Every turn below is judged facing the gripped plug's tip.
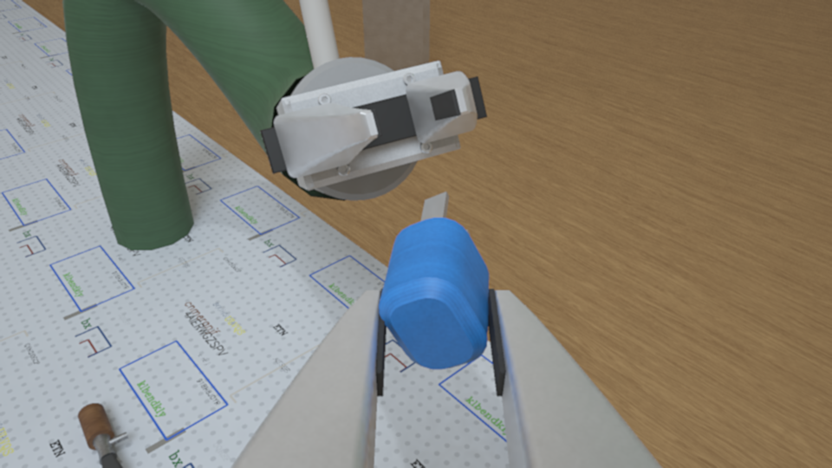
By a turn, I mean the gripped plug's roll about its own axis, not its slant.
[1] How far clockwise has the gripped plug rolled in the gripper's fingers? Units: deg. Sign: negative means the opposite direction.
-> 28
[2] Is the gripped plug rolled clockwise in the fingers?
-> Yes
